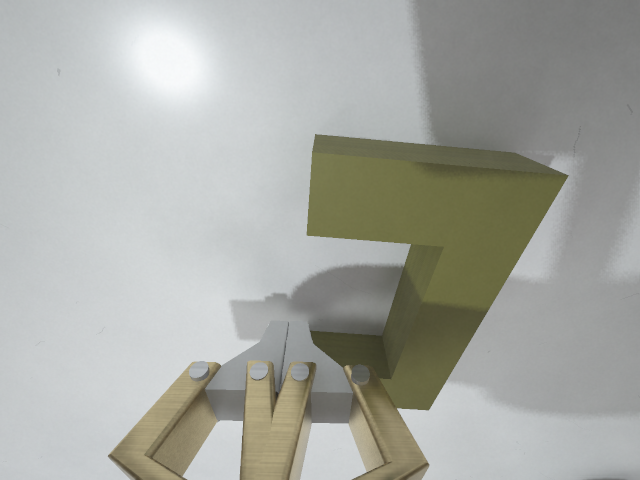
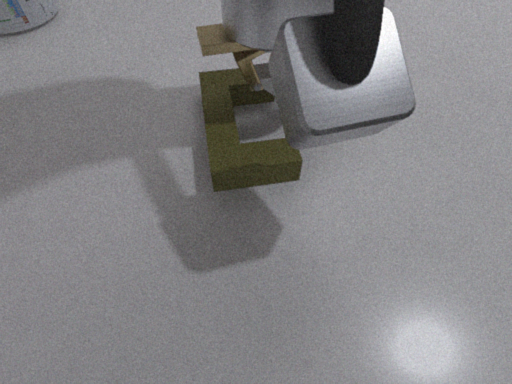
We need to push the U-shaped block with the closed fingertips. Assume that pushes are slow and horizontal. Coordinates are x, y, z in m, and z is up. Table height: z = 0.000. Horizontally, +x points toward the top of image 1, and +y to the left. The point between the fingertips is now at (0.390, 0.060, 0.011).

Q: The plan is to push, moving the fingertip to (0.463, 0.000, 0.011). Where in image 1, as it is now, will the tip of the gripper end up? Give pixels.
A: (601, 80)

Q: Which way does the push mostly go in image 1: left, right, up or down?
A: right

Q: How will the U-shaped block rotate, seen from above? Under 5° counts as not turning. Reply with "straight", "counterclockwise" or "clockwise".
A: clockwise

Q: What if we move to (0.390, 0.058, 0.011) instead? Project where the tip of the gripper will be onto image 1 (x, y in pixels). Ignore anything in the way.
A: (298, 337)

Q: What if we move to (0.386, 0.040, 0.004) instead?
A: (351, 326)

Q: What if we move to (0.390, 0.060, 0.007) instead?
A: (291, 325)

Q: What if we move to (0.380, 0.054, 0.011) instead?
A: (310, 356)

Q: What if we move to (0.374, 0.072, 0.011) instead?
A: (260, 365)
